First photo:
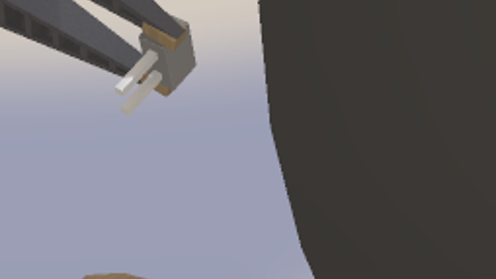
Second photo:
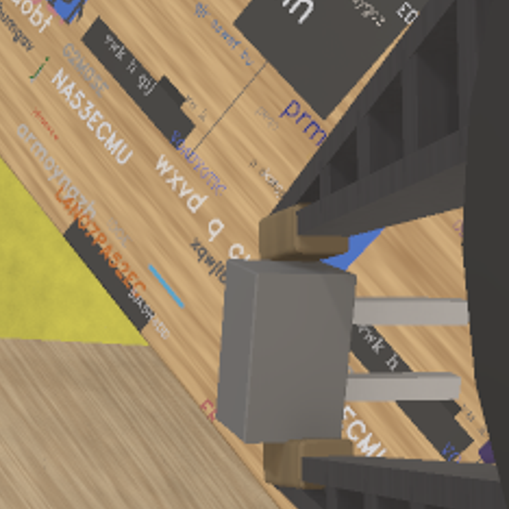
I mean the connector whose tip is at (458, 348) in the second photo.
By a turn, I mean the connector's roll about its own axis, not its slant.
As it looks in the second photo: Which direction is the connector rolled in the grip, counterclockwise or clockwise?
clockwise
